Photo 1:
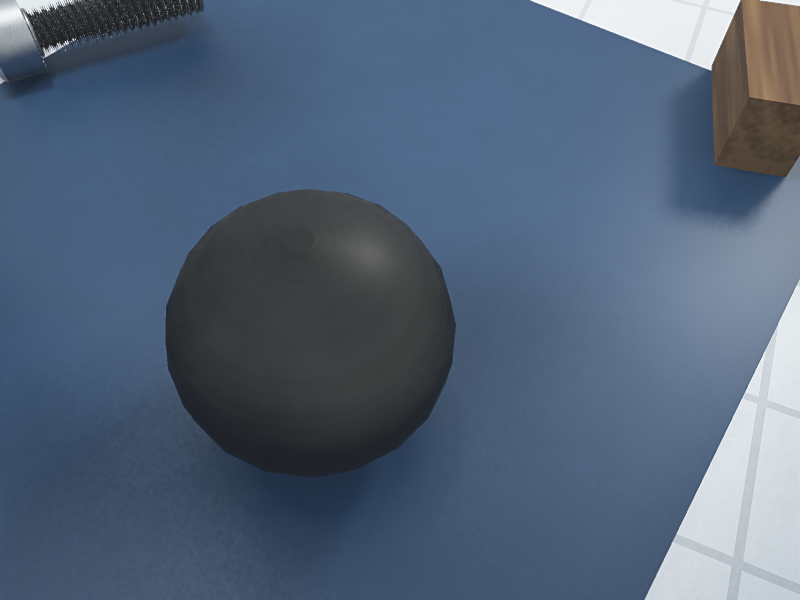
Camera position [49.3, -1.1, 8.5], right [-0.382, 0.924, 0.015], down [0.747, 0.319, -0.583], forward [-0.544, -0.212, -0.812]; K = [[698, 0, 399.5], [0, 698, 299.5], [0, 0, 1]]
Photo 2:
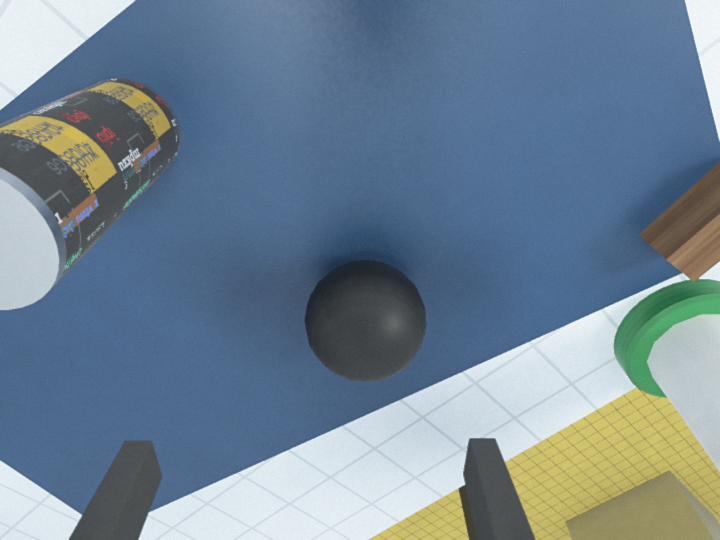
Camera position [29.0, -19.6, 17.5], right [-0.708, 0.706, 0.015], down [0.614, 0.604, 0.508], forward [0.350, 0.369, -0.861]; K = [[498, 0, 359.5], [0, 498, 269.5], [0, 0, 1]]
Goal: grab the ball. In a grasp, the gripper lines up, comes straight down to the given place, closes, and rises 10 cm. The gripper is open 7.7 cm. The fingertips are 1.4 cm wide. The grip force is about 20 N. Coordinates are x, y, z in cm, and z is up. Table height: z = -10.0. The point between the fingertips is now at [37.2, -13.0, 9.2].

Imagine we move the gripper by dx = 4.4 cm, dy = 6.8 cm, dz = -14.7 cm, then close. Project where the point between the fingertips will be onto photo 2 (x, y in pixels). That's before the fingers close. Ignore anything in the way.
[364, 339]

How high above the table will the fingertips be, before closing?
4.5 cm

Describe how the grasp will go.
It's held firmly, and lifts cleanly.

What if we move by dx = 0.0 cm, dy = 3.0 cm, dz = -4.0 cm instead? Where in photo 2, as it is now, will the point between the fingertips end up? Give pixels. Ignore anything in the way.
[384, 401]

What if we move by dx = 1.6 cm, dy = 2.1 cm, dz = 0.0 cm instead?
[331, 521]

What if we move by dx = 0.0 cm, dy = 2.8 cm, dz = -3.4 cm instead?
[382, 413]

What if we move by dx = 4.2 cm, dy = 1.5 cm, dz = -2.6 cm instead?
[265, 474]
